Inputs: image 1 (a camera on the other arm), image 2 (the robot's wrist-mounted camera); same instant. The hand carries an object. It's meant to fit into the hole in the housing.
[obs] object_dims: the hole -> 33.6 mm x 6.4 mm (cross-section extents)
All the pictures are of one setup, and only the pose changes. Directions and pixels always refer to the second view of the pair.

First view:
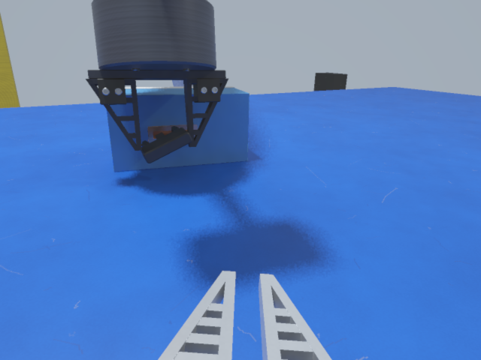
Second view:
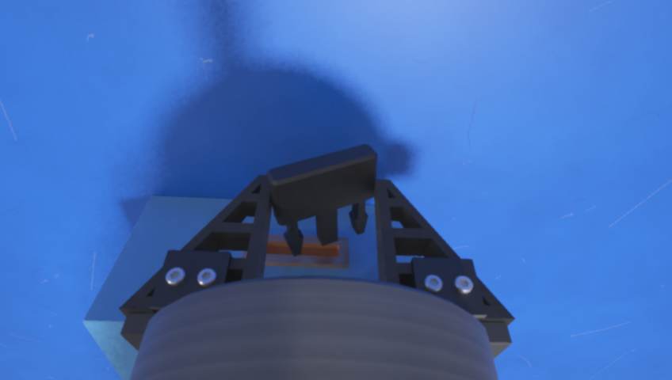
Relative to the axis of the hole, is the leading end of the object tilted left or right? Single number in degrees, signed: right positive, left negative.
5

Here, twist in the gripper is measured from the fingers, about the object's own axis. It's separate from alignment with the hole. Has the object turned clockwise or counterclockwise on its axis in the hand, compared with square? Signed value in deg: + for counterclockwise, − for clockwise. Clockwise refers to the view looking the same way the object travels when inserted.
23

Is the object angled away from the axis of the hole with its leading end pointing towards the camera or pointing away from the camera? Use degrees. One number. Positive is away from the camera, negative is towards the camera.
0

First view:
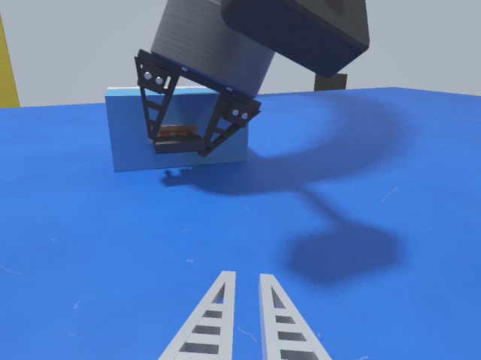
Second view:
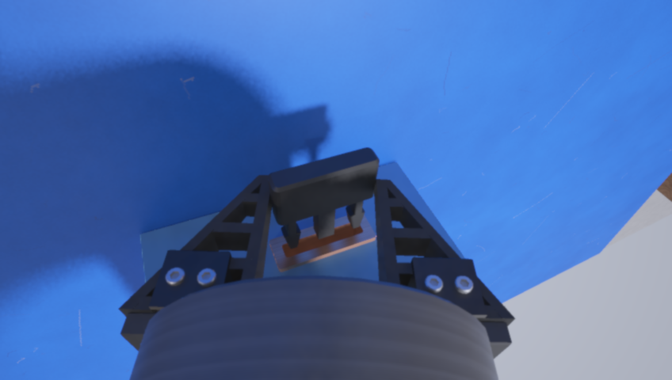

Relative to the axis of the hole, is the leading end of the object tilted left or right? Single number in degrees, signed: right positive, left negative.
0

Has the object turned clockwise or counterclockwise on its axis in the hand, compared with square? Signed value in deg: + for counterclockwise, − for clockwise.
23

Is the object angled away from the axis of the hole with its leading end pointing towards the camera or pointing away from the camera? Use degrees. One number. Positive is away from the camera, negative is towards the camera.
0

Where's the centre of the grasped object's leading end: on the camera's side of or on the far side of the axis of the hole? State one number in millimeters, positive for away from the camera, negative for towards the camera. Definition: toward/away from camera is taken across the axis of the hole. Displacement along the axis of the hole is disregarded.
0.2

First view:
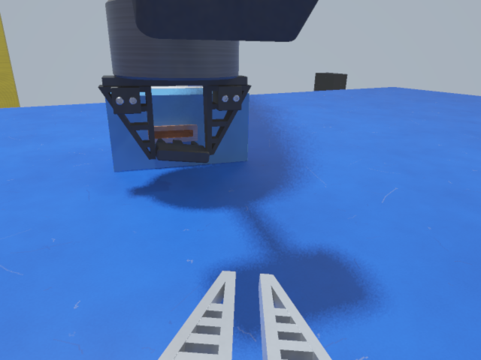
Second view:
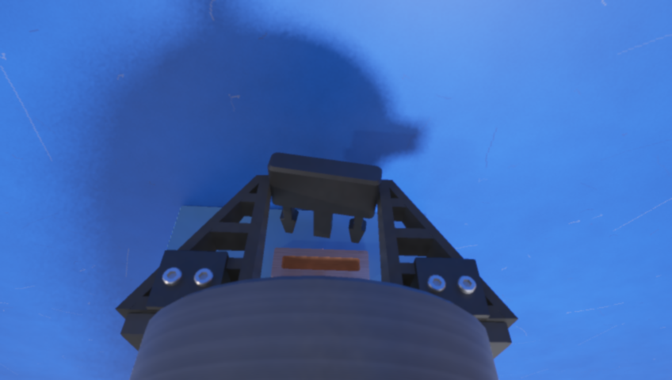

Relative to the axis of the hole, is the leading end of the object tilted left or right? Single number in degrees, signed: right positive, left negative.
1

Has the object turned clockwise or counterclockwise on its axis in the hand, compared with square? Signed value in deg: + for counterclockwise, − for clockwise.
-8

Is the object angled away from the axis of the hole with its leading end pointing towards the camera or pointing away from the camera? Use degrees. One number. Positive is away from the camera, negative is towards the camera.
0

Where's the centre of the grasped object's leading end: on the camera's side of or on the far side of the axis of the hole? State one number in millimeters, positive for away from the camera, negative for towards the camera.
2.8

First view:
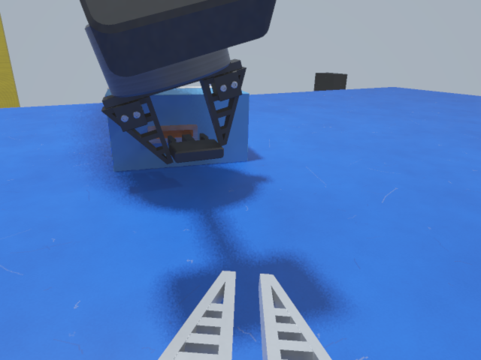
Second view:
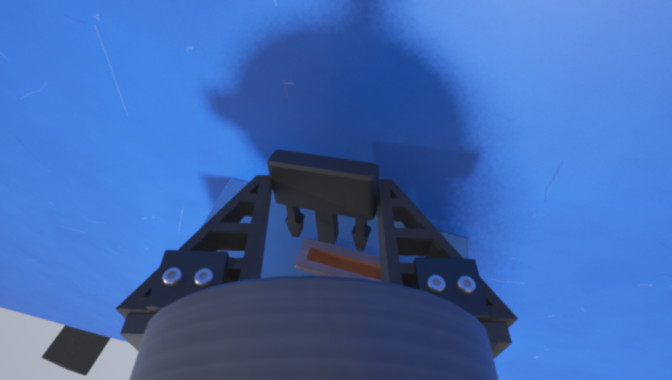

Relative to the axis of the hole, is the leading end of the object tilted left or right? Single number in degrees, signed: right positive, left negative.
6

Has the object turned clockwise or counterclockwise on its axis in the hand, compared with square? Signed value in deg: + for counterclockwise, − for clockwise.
-17

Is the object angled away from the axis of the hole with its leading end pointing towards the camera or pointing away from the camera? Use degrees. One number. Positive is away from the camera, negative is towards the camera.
-8

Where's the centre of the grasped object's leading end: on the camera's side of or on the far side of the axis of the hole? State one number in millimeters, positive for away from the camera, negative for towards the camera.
0.7
